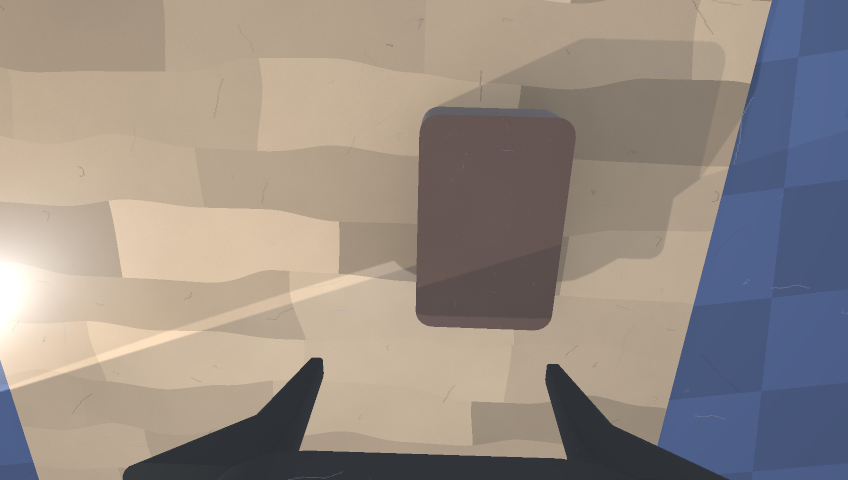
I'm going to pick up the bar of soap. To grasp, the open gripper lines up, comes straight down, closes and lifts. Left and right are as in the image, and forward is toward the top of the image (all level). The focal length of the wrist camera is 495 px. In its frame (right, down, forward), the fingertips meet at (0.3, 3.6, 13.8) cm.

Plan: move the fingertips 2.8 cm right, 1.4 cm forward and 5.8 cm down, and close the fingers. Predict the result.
A finger hits the bar of soap on the way in.

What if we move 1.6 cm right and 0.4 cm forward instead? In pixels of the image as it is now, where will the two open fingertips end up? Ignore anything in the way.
(378, 354) and (605, 360)

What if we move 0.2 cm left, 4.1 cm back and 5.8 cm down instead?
(356, 365) and (505, 370)

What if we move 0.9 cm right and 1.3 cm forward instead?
(353, 327) and (584, 333)

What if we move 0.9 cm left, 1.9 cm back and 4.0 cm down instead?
(325, 343) and (494, 348)
